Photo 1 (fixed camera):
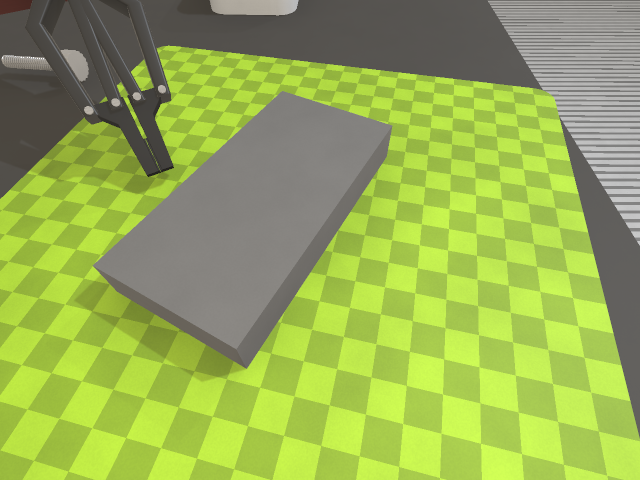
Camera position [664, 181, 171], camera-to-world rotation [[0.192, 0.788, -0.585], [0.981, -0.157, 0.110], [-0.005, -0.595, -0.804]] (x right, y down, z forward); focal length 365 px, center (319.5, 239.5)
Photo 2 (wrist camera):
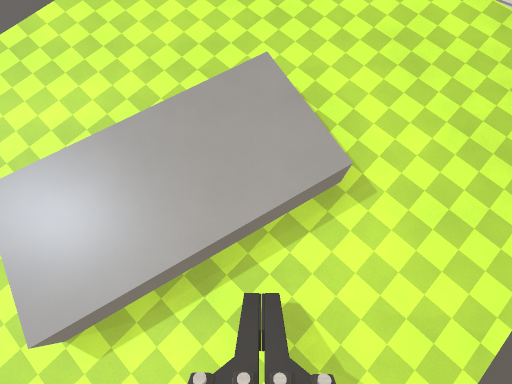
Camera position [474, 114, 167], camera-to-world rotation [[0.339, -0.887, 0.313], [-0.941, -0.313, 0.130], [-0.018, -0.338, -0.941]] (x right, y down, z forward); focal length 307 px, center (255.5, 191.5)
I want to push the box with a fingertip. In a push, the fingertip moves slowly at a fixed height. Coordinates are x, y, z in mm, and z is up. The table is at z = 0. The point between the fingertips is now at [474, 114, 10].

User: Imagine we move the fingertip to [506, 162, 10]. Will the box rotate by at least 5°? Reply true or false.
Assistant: false
